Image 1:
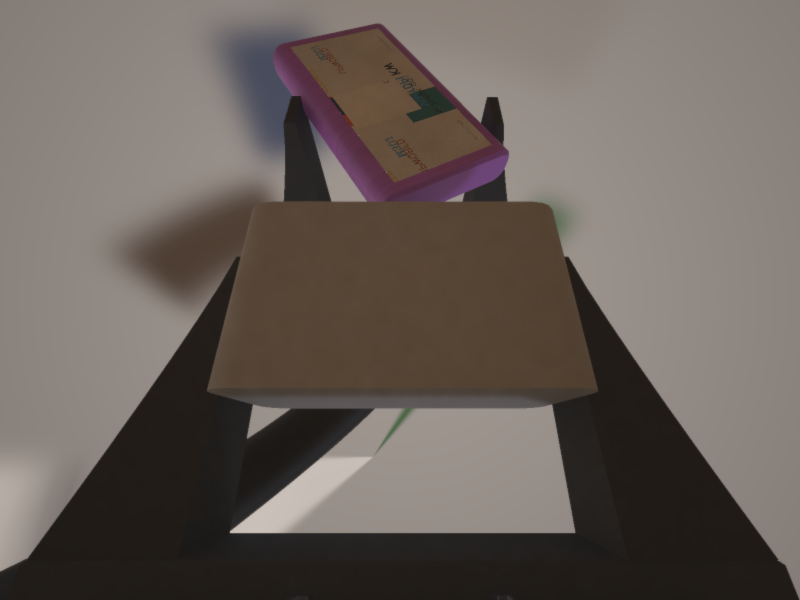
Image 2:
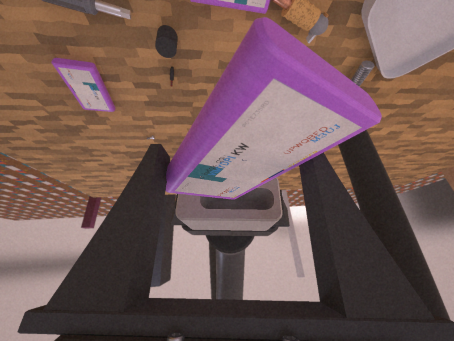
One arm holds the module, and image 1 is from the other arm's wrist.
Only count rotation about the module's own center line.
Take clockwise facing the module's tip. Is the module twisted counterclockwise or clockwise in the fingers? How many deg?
clockwise, 6°
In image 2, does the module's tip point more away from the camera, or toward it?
away
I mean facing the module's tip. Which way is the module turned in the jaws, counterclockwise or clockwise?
clockwise
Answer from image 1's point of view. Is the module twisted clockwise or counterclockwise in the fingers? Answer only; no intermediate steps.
clockwise
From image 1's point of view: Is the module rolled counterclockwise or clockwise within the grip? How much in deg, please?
clockwise, 6°
